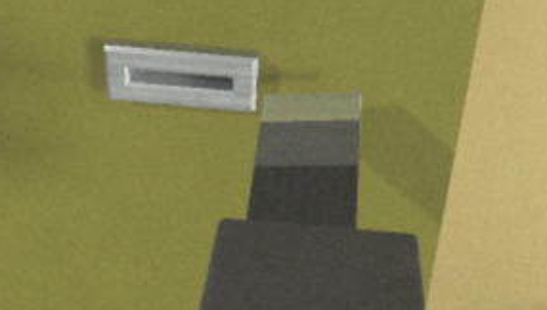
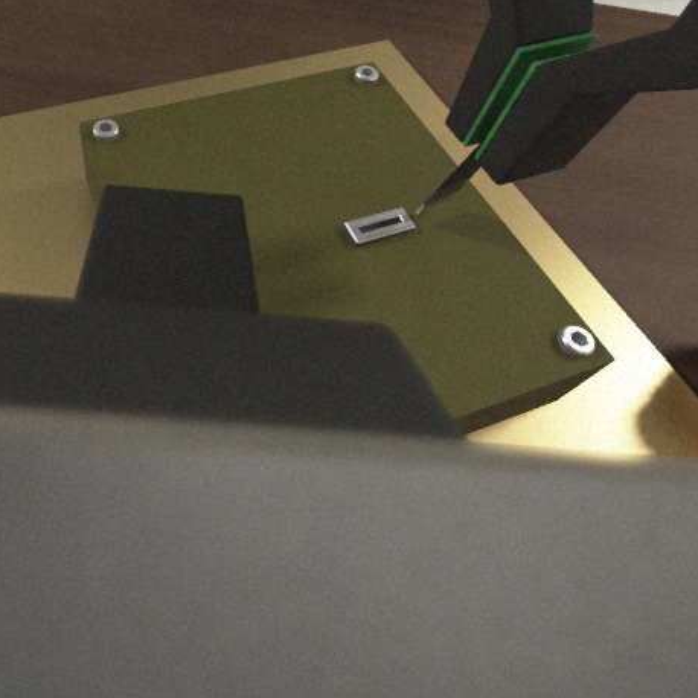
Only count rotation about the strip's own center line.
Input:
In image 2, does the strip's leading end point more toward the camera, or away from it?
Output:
away
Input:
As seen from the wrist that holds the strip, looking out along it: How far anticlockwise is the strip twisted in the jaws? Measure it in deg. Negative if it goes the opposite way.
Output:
8.6
